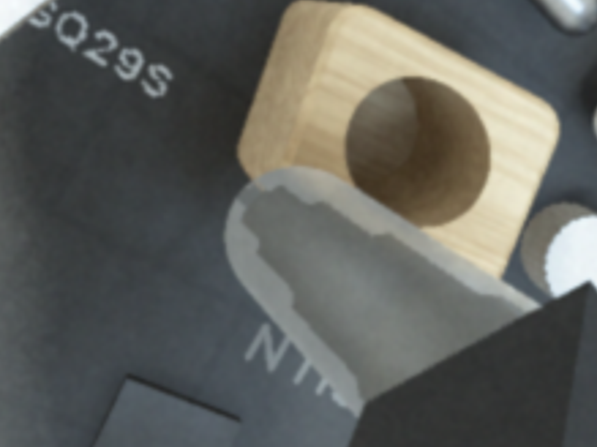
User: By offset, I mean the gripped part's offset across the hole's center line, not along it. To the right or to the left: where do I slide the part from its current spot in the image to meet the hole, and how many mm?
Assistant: To the right, 21.9 mm

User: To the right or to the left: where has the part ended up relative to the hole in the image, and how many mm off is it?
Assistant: To the left, 21.9 mm

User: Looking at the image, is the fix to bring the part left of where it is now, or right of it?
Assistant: The fix is to bring it right.

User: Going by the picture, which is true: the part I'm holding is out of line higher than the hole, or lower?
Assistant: lower

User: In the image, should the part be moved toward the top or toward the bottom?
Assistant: Top

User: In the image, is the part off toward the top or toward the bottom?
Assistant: Bottom

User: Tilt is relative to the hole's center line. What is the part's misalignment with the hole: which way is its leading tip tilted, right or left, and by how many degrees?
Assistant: Left, 6 degrees

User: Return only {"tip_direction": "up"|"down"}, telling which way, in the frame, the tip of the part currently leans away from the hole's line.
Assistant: {"tip_direction": "up"}

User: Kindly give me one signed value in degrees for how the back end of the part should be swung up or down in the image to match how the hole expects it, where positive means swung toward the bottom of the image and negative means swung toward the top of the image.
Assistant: -2°

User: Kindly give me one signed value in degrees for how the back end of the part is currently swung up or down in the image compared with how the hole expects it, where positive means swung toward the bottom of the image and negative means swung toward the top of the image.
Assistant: +2°
